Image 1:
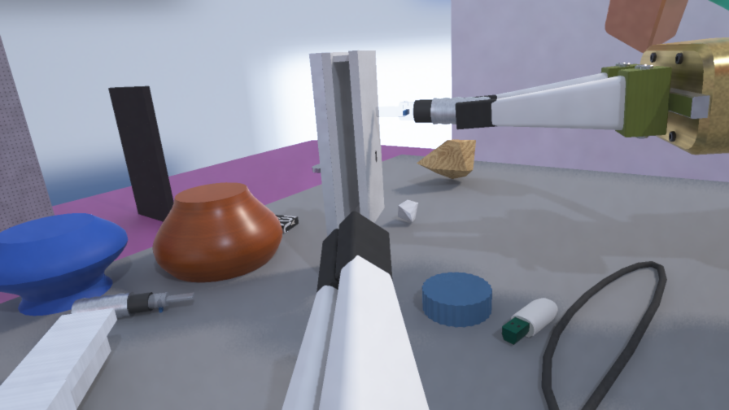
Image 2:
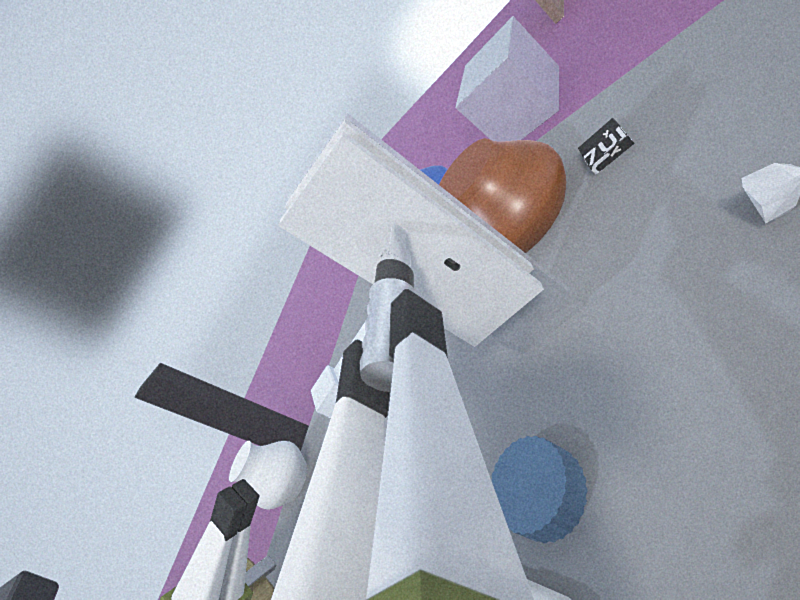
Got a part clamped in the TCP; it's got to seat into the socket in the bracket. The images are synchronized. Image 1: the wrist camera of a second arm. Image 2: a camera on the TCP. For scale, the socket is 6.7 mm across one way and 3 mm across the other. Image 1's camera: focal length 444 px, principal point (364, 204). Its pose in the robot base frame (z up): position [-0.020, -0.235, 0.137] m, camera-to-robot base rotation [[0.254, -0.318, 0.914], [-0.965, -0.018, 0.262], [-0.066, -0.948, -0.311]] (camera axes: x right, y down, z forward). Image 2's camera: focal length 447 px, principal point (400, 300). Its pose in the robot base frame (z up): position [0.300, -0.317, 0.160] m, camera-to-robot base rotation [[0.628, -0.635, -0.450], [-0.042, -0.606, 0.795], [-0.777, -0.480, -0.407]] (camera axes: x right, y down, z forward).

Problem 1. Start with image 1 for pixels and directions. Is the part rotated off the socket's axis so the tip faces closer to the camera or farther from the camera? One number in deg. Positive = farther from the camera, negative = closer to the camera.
9
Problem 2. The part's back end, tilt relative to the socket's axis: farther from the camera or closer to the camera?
closer
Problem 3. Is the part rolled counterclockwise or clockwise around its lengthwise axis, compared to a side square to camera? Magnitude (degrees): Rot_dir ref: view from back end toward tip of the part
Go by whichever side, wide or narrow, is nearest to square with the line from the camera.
Hard to tell from this view: somewhere between 18 deg clockwise and 28 deg counterclockwise. I'd look again from closer, or from another side.
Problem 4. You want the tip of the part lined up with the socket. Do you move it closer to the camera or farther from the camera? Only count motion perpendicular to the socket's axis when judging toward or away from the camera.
farther
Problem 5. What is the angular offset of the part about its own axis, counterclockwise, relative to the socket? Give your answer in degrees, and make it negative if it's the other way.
1
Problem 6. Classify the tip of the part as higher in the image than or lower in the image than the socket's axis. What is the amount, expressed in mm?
higher, 27.0 mm
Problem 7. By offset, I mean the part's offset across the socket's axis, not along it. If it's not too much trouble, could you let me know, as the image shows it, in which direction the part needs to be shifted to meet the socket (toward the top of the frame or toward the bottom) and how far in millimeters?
Toward the bottom of the frame, 27.0 mm
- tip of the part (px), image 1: (376, 111)
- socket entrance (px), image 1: (376, 156)
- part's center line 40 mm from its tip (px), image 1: (442, 111)
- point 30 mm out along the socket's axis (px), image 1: (424, 155)
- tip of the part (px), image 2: (398, 228)
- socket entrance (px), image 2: (452, 264)
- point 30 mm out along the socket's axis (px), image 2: (464, 312)
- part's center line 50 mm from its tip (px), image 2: (390, 331)
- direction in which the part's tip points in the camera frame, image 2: [0.05, -0.70, 0.71]
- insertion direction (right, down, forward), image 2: [-0.04, -0.61, 0.79]
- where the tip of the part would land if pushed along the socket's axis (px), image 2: (398, 226)
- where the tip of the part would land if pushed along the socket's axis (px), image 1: (373, 111)
